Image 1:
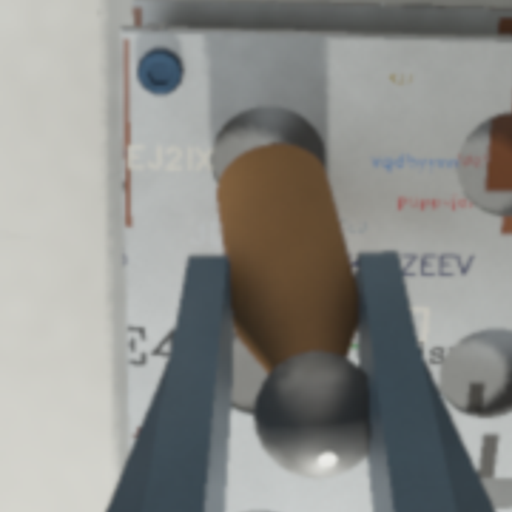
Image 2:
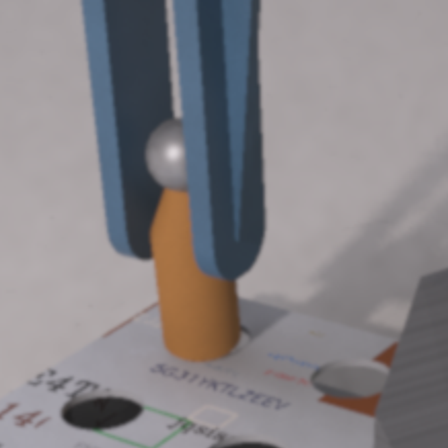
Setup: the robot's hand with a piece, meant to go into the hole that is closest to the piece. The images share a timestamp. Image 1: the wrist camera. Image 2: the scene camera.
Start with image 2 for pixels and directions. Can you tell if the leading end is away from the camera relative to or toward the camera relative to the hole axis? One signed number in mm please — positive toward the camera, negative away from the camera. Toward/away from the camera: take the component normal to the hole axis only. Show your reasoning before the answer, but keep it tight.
Image 2: leading end at (202, 338), hole at (211, 337)
Image 1: leading end at (272, 190), hole at (268, 160)
Let g be the gap along the axis, d the offset away from image 2's camera, and s the offset to the right in image 2
s ≈ -1.8 mm
In image 2 it looks 0.0 mm out along the axis: 0.89 g + 0.46 d = 0.0
In image 1 it looks 4.1 mm out along the axis: 0.37 g - 0.72 d - 0.59 s = 4.1
Solving: g = 1.7 mm, d = -3.3 mm
So: 3.3
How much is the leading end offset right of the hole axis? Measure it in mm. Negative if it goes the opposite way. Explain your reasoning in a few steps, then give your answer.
Leading end at (202, 338), hole at (211, 337)
Gap along the axis ≈ 1.7 mm
Pushed straight in, it lands at (202, 345)
Its miss has a component of 9.0 px left
Scale that way ≈ 4.97 px/mm
Offset = 9.0 / 4.97 = 1.8 mm
So: -1.8
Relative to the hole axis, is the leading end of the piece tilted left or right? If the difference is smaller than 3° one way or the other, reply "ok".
ok
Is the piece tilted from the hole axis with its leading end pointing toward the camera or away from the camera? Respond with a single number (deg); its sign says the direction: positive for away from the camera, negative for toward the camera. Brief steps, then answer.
If it were straight, the piece would be seen about 63° from end-on
It's seen about 51° from end-on
Its back end leans 63 - 51 = 12° toward the camera, so its leading end points away from the camera
So: 12
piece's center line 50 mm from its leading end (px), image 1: (324, 448)
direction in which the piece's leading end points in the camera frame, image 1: [-0.13, -0.44, 0.89]
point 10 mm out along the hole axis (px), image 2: (208, 293)
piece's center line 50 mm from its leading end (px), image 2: (181, 131)
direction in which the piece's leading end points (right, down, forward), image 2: [0.05, 0.81, 0.59]
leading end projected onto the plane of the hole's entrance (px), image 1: (273, 185)
